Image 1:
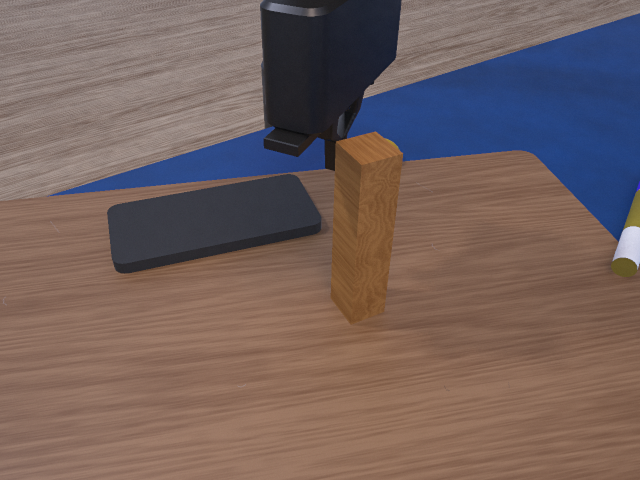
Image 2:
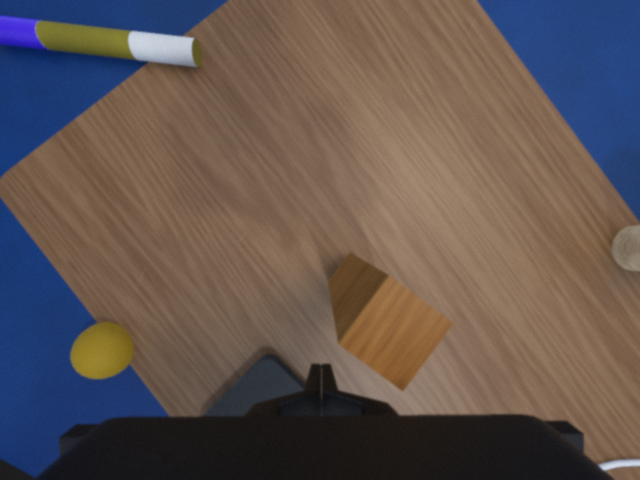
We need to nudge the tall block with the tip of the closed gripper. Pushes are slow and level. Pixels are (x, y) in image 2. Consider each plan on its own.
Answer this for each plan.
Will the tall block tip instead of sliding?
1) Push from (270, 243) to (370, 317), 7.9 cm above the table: Yes.
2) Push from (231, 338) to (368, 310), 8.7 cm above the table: Yes.
